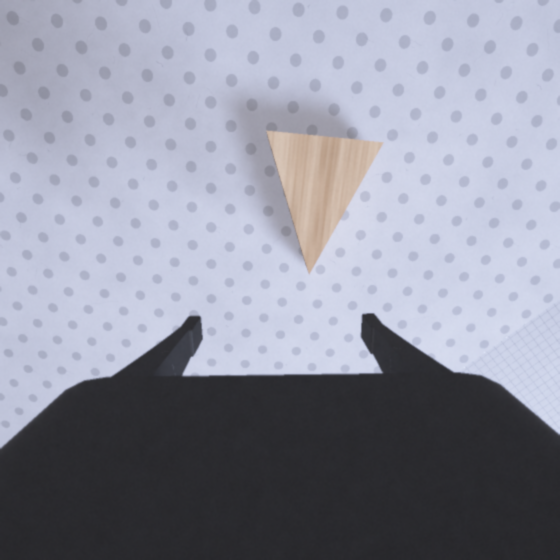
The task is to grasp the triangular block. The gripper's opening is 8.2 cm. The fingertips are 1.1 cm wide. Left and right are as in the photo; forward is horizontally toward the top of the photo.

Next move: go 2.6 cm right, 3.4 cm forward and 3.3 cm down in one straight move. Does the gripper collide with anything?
No.
